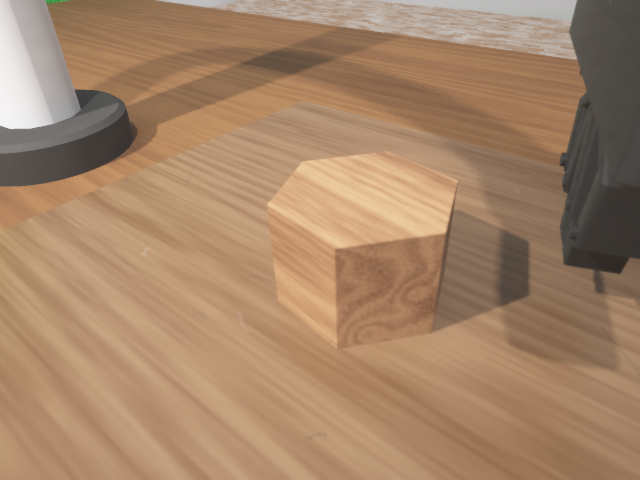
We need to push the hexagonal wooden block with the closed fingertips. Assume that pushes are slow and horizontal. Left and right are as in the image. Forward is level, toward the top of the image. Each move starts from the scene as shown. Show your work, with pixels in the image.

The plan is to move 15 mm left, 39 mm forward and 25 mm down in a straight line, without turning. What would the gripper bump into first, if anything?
Path of the gripper's tip: (588, 247) to (490, 241)
Height above the table: 19 mm to -6 mm
After 37 mm, a finger hits the table at (529, 248).
Answer: The table

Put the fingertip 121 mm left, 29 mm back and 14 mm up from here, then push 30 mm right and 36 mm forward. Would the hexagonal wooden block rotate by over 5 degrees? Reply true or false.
Center of mass: (363, 242)
Path: (178, 284) to (300, 206)
Looking along the push, its line passes 17 mm left of the center of mass.
Pushing on the left turns it clockwise.
Answer: true

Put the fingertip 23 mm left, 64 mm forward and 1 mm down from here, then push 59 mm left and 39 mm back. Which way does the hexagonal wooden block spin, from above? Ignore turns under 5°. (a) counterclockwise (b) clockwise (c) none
Center of mass: (363, 242)
Path: (464, 162) to (327, 215)
Looking along the push, its line passes 23 mm right of the center of mass.
Pushing on the right turns it counterclockwise.
Answer: a

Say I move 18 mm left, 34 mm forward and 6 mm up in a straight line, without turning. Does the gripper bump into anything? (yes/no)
Path of the gripper's tip: (588, 247) to (501, 182)
Height above the table: 19 mm to 25 mm
Nothing is in the way.
Answer: no
